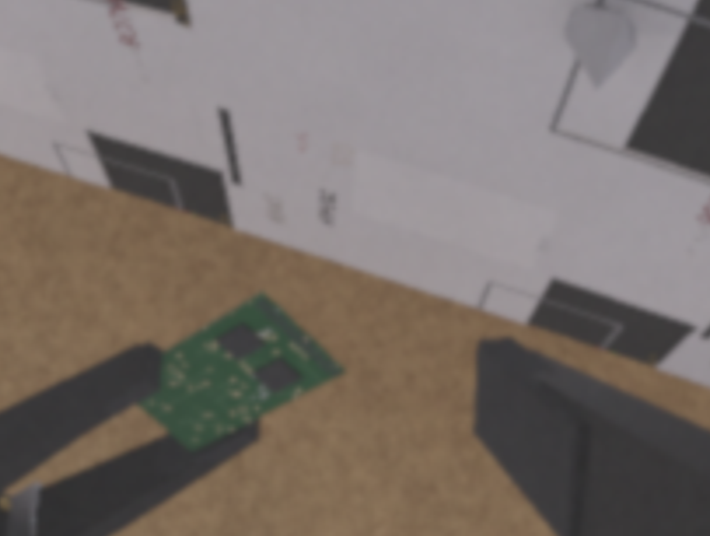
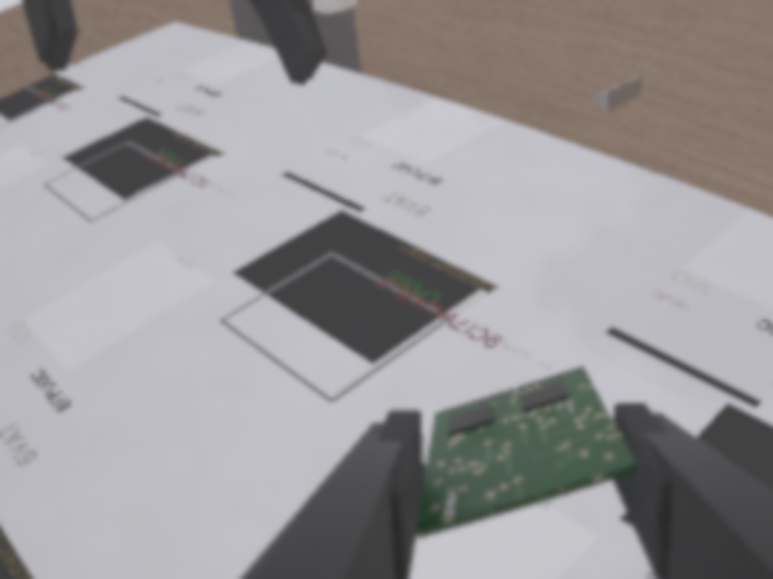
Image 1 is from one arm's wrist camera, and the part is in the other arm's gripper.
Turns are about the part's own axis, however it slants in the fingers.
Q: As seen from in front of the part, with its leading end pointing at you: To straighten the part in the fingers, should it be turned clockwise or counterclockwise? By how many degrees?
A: 16° counterclockwise

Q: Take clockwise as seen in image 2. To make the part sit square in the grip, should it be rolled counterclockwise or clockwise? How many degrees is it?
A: 16° clockwise

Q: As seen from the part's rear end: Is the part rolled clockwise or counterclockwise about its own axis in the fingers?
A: counterclockwise

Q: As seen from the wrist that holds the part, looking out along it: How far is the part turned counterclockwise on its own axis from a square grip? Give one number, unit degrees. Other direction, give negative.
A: +16
